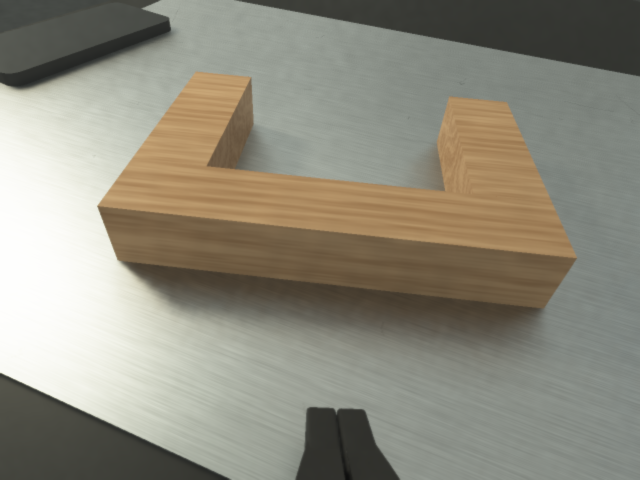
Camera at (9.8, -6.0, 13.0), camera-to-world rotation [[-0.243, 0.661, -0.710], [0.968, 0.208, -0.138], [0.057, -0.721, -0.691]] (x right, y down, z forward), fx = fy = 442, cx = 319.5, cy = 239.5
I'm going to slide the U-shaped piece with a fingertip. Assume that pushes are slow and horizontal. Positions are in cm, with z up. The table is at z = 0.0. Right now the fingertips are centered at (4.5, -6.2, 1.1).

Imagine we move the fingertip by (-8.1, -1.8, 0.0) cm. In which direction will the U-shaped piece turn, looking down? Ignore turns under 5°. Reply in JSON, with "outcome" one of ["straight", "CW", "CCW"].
{"outcome": "straight"}

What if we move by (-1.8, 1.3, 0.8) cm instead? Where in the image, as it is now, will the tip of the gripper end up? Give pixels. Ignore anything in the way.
(398, 363)

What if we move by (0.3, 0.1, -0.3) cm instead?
(337, 443)

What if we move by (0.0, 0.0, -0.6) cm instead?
(335, 436)
